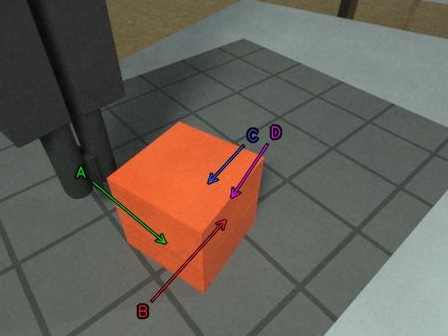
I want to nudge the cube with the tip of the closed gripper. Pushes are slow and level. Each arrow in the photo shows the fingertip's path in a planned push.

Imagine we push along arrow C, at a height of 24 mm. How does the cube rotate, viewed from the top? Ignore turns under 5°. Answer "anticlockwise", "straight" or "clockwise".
straight
